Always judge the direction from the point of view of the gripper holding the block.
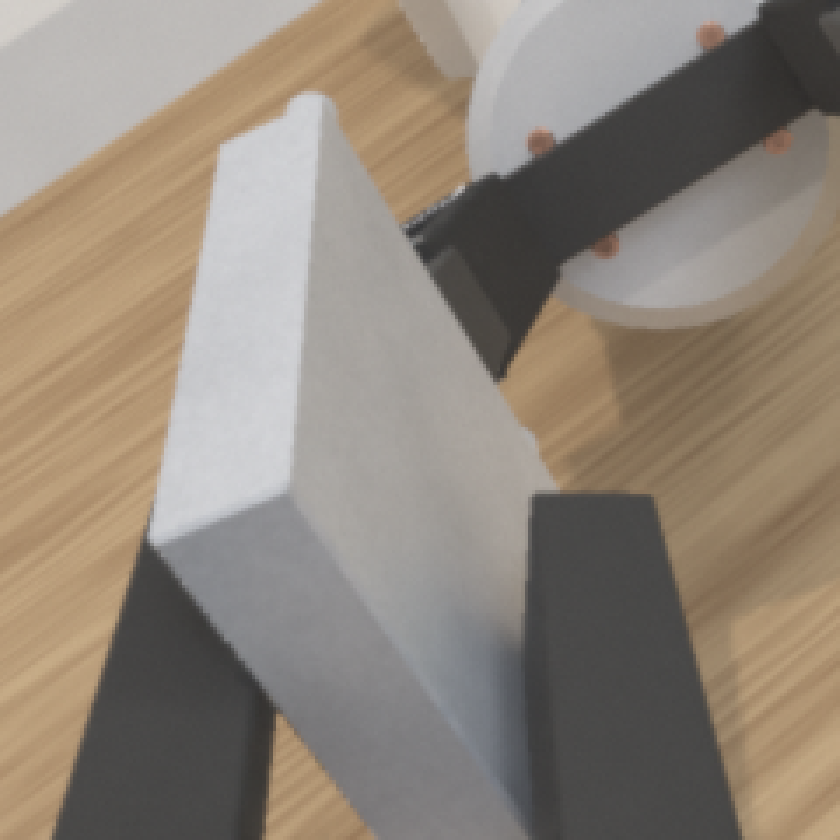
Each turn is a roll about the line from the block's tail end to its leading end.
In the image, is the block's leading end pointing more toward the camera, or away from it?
away
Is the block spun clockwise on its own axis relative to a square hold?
no
